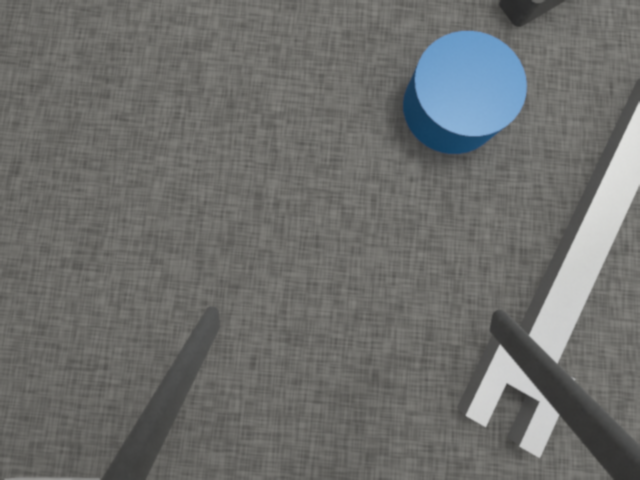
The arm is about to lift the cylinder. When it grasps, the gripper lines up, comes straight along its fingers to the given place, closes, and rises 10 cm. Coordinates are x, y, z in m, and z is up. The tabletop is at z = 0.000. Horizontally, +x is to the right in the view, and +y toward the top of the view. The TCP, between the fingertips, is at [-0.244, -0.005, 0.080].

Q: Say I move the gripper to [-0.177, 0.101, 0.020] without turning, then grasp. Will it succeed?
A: Yes

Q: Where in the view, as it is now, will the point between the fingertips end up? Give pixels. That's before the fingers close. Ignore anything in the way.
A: [461, 109]

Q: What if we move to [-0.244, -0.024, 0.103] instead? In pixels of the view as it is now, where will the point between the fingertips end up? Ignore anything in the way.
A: [366, 399]

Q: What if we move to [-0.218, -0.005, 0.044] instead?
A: [404, 310]

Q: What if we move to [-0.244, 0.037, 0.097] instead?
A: [357, 183]

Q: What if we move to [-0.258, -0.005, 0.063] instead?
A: [314, 314]
